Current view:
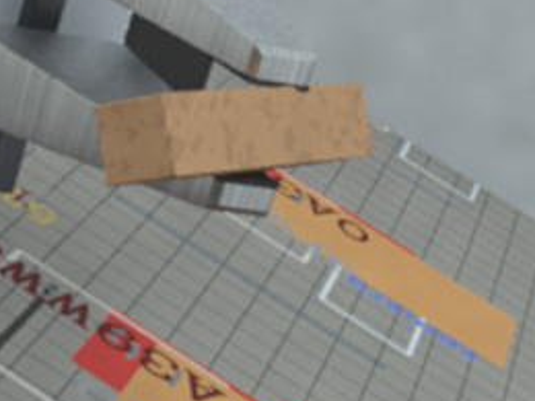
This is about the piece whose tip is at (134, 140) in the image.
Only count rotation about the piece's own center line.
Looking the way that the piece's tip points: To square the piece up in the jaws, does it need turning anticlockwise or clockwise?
Anticlockwise
